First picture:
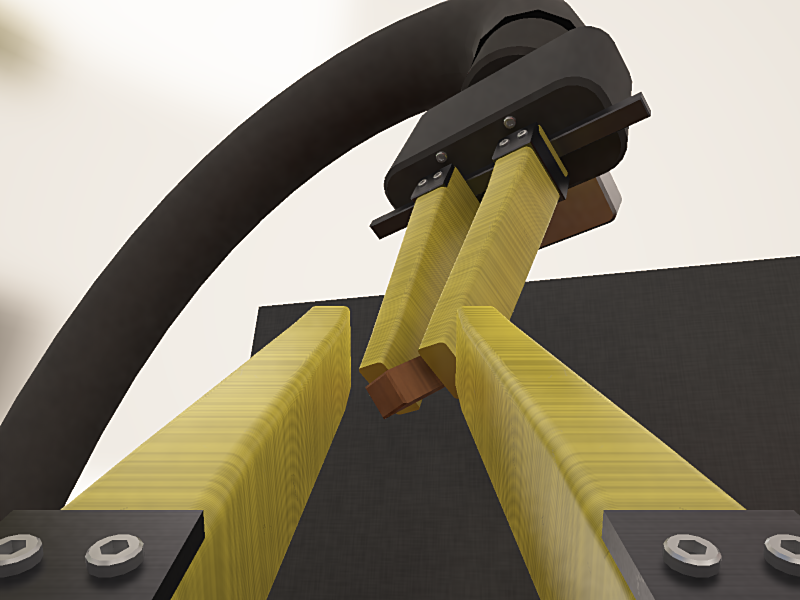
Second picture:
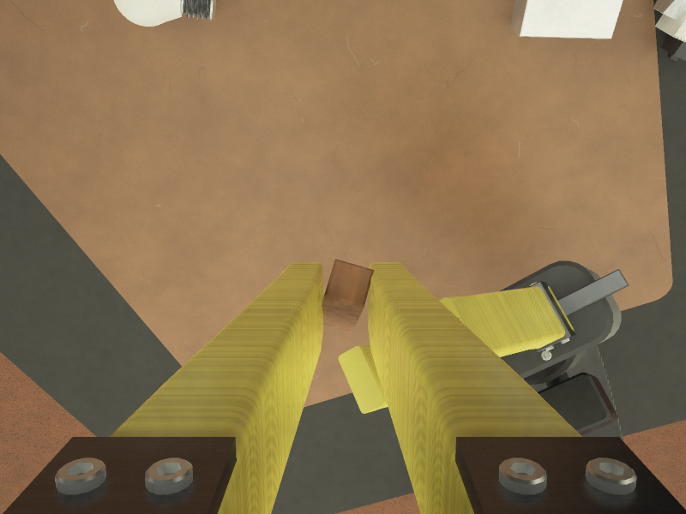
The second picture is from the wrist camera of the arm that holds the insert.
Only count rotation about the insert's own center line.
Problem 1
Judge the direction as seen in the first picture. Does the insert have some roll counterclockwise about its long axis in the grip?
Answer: Yes
